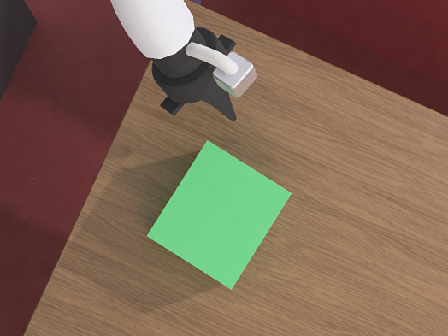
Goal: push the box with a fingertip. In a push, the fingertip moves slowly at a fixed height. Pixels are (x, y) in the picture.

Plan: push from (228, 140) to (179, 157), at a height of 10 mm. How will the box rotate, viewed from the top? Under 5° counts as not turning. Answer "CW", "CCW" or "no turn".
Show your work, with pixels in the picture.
In the picture, it goes mostly left.
The center of mass is at (217, 215).
The push's line passes above the center of mass.
Pushing left, above the center of mass, turns it counterclockwise.
Answer: CCW
